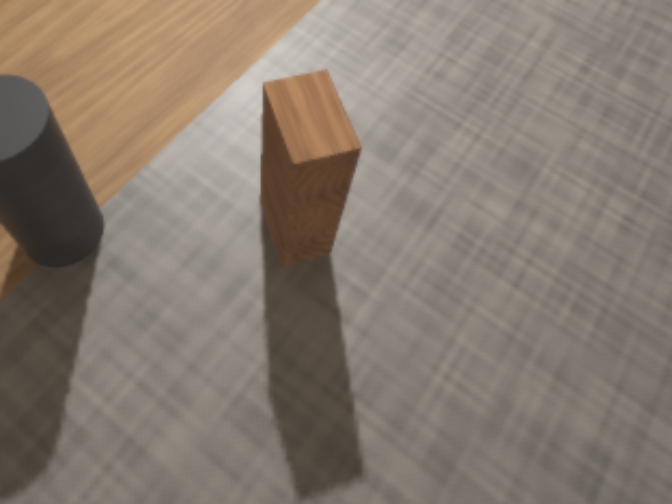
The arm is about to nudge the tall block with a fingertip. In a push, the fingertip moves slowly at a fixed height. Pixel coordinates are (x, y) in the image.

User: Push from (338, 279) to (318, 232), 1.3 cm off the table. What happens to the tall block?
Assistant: It slides, and turns counterclockwise by about 20° (seen from above).
